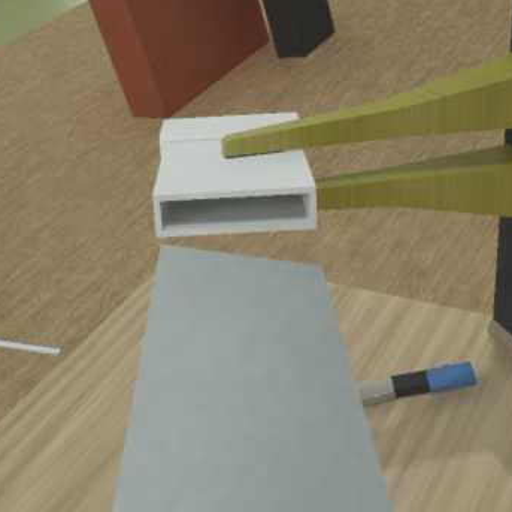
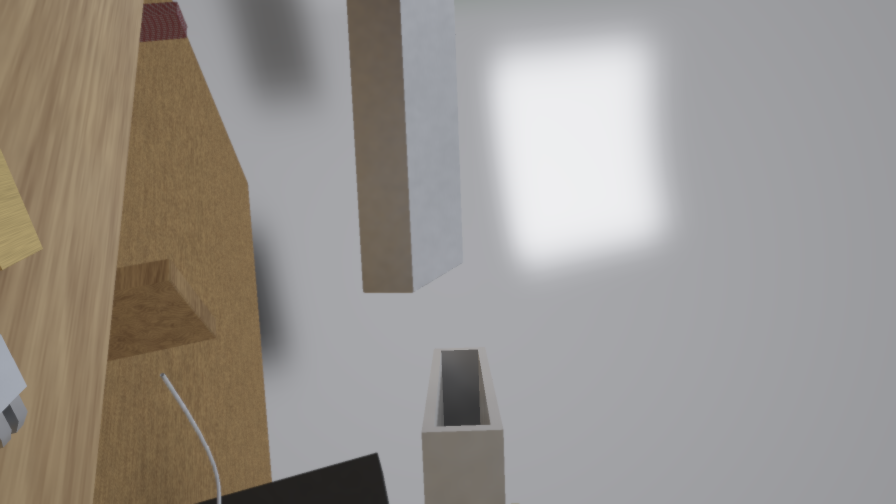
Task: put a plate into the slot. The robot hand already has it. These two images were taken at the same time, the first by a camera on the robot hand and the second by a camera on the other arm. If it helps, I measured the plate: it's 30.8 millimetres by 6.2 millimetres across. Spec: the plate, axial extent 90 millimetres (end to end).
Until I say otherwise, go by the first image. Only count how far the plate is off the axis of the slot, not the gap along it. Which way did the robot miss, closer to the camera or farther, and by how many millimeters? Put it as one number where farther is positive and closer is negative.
+5 mm

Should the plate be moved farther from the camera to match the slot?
No

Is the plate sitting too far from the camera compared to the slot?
Yes

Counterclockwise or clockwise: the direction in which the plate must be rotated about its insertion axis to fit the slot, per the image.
counterclockwise

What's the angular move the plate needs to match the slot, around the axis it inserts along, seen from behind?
12 degrees counterclockwise
